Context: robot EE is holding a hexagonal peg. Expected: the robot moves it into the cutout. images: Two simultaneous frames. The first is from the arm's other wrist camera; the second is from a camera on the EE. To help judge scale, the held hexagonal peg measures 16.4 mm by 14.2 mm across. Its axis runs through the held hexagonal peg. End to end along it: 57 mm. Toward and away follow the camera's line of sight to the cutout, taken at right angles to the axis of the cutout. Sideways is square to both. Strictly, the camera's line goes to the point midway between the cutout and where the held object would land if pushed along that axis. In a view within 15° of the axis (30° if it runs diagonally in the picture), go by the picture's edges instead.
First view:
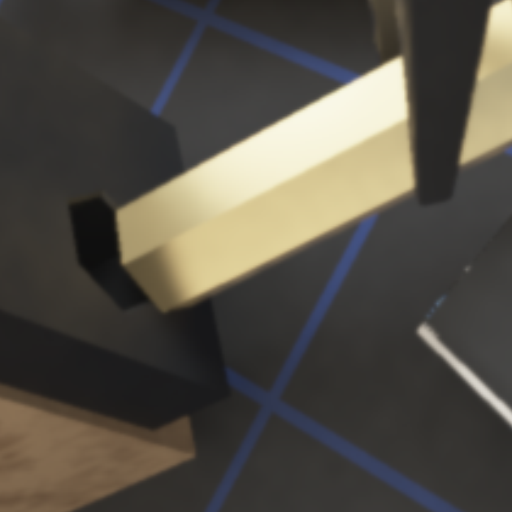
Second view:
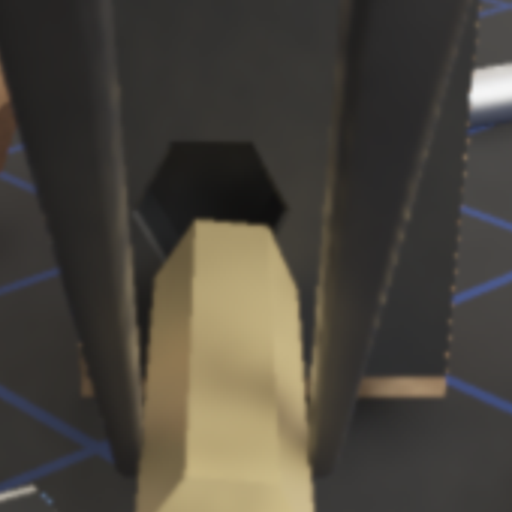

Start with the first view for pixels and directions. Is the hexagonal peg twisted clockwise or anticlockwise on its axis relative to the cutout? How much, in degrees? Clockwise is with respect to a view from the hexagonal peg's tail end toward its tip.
5° clockwise

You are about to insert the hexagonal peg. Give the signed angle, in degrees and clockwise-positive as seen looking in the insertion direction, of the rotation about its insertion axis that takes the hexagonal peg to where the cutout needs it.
-5°

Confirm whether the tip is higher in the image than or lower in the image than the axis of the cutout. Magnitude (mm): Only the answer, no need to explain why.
3.3 mm lower

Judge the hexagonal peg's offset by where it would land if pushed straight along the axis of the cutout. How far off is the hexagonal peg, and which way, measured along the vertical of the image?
3.3 mm toward the bottom

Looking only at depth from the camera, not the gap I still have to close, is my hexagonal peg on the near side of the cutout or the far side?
It's on the far side.

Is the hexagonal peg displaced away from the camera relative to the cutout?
Yes
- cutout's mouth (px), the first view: (114, 251)
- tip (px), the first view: (155, 259)
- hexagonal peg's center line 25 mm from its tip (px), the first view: (313, 177)
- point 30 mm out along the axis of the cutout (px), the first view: (312, 147)
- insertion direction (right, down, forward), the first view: [-0.85, 0.37, 0.37]
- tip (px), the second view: (226, 283)
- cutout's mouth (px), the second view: (211, 211)
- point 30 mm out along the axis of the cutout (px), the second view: (208, 327)
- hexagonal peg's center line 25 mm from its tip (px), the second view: (225, 383)
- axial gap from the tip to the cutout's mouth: 0.2 mm
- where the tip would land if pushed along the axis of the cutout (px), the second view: (226, 283)
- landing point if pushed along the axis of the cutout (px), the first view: (154, 259)
